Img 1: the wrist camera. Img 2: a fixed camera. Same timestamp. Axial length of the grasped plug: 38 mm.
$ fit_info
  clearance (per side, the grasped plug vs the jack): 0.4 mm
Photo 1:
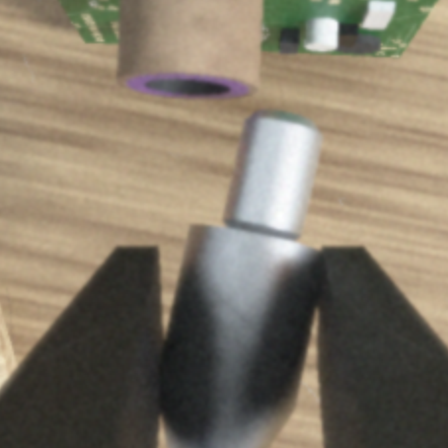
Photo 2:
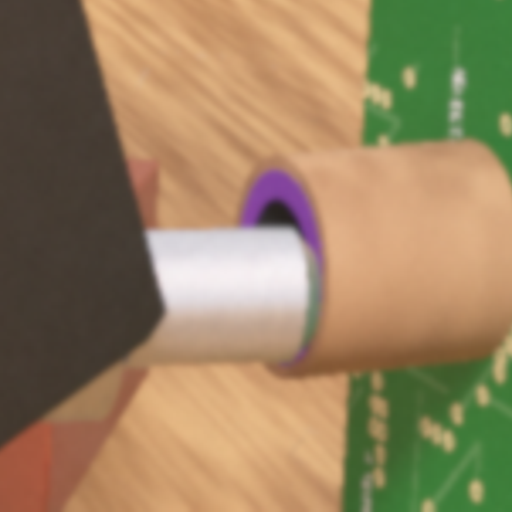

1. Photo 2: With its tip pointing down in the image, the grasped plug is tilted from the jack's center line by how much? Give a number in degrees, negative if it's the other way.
4

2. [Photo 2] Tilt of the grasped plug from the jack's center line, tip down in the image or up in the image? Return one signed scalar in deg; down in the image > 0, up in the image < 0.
4

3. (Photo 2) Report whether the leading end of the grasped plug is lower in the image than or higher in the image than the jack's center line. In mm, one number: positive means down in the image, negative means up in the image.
2.0

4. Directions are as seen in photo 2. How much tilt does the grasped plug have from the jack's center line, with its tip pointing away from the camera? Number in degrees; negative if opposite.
-9

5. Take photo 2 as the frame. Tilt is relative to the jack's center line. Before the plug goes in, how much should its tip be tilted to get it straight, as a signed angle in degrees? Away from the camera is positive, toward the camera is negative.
+9°

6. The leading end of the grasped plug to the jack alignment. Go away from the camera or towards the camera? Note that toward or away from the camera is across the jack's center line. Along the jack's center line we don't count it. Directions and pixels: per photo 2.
away

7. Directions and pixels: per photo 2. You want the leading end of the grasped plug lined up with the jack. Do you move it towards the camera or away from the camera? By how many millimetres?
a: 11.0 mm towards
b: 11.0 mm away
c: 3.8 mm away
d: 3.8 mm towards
b
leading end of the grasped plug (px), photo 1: [285, 117]
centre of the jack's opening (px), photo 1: [187, 86]
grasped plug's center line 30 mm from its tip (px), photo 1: [228, 381]
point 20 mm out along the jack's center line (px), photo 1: [180, 265]
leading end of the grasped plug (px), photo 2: [307, 294]
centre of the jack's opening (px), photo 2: [280, 267]
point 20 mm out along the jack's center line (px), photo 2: [5, 294]
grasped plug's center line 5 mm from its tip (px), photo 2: [234, 296]
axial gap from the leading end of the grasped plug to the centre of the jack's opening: 3.1 mm
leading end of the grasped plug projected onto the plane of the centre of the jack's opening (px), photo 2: [349, 290]
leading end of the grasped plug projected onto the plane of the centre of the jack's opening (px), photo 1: [287, 89]

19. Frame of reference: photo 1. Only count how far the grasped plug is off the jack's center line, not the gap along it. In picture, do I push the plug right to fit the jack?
No
